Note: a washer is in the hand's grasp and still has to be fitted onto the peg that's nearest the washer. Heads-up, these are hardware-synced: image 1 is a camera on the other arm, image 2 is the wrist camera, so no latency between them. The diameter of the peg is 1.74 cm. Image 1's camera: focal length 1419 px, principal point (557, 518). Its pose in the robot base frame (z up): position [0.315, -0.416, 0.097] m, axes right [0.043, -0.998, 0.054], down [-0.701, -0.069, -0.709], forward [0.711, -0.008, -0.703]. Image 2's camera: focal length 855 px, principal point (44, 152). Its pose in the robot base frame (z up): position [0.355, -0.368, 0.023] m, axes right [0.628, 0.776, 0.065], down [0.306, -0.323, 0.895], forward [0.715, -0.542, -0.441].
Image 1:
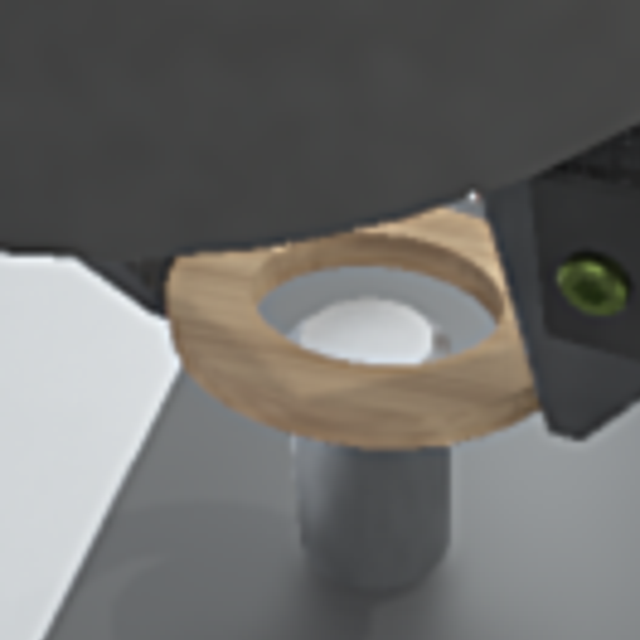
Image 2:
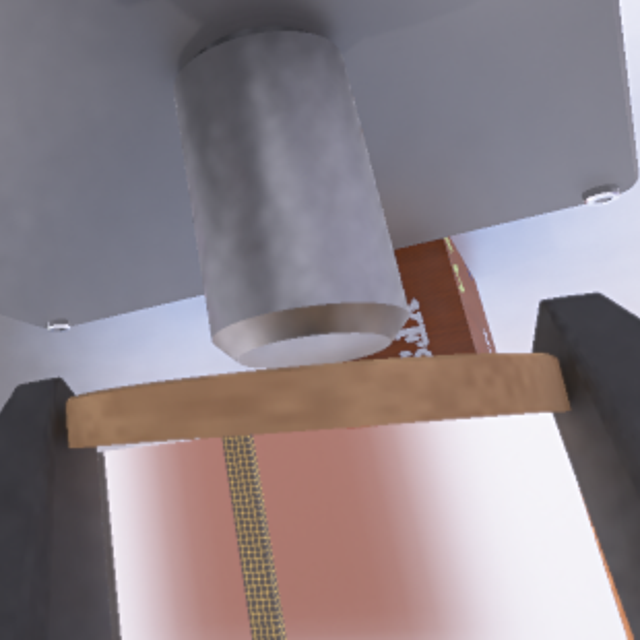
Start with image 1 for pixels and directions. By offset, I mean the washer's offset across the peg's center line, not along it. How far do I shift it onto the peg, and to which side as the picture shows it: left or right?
1 mm to the left
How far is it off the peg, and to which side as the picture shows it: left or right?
1 mm to the right
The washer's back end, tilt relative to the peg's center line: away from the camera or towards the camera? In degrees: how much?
away, 5°
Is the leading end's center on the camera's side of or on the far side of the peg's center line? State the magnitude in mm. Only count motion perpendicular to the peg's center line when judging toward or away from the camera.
camera's side, 2 mm
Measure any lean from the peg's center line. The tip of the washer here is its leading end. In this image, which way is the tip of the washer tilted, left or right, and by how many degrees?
Left, 5 degrees
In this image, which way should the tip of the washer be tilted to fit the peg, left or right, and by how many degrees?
Right, 5 degrees
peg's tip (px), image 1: (366, 337)
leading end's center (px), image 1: (377, 329)
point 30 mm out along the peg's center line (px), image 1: (353, 64)
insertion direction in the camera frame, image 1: [-0.05, 0.71, 0.70]
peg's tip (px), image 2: (312, 352)
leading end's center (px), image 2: (295, 382)
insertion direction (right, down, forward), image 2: [-0.07, -0.90, 0.44]
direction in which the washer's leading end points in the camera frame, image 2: [-0.07, -0.94, 0.33]
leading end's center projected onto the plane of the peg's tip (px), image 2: (289, 352)
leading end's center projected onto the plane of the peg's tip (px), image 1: (378, 349)
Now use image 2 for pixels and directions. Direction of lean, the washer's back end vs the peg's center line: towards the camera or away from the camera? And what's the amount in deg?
away, 7°
